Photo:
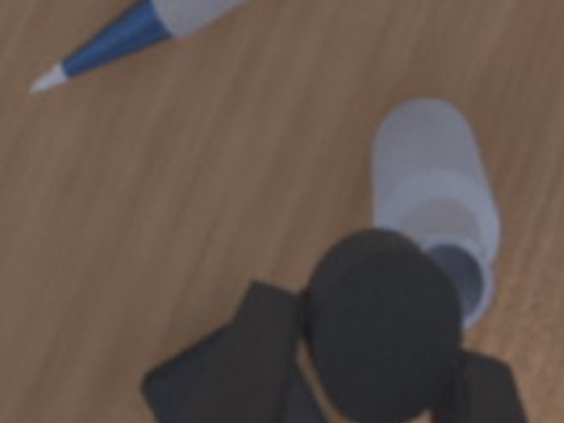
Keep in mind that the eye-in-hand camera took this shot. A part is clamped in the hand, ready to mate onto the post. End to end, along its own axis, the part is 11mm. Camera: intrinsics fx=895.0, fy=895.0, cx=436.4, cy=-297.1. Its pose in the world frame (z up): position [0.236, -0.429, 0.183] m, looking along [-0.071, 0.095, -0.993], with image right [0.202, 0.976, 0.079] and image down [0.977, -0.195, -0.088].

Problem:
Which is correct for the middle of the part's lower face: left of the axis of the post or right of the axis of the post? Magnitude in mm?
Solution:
left, 10 mm
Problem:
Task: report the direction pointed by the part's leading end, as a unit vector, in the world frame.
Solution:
[0.15, -0.25, -0.96]
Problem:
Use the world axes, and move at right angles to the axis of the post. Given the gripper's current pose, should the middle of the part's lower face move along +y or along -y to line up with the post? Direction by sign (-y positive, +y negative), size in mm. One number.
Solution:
-10
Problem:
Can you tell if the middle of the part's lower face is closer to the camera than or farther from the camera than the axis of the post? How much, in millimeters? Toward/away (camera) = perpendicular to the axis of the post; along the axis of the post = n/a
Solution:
closer, 4 mm
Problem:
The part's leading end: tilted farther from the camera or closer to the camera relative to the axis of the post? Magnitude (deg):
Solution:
farther, 10 degrees
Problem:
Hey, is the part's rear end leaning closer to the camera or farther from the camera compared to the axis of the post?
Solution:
closer
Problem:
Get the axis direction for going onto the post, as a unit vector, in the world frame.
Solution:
[0.00, 0.00, -1.00]
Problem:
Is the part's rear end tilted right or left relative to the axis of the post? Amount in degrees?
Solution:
right, 13 degrees
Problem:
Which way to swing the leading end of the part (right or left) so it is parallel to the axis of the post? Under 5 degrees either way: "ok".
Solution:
right
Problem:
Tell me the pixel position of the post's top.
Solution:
(444, 285)
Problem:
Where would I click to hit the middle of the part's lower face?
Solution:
(370, 306)
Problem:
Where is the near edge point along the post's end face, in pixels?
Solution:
(440, 234)
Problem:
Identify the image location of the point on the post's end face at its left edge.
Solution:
(396, 291)
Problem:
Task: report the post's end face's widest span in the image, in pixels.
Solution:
102 px
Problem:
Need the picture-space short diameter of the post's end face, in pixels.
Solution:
95 px
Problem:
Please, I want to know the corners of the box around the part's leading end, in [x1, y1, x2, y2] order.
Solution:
[300, 226, 438, 390]
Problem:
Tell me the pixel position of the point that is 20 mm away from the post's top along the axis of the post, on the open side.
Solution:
(459, 376)
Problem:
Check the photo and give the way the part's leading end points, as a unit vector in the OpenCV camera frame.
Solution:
[-0.29, 0.28, 0.92]
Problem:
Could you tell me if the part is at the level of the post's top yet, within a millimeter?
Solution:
no
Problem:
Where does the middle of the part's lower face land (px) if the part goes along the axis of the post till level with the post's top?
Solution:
(370, 266)
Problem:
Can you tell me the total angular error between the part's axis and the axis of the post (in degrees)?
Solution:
17 degrees
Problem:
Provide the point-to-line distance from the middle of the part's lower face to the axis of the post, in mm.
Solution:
11 mm
